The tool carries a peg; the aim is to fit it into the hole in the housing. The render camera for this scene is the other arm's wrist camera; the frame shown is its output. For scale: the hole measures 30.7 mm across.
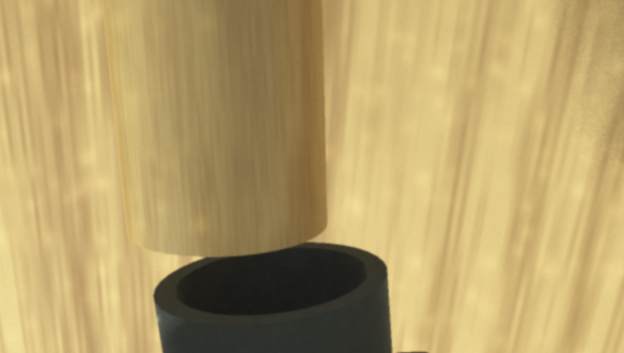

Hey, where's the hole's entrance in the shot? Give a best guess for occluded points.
(273, 277)

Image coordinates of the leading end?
(229, 225)

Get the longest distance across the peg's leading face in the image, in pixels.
201 px

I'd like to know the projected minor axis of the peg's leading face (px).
55 px

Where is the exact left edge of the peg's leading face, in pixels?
(127, 230)

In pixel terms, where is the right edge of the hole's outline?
(366, 266)

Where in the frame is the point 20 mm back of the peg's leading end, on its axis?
(221, 95)

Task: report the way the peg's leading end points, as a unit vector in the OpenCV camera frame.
[-0.02, 0.95, 0.31]

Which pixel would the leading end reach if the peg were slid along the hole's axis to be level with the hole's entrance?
(237, 283)

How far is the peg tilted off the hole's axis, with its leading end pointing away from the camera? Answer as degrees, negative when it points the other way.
+1

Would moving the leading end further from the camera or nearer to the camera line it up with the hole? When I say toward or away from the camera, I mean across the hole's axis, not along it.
further

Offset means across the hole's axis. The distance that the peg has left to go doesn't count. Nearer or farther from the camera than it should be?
nearer

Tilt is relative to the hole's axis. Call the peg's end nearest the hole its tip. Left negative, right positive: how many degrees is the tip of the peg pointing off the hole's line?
-3°

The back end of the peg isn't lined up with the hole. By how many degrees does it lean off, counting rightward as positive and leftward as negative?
+3°

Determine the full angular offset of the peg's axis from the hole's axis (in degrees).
3 degrees
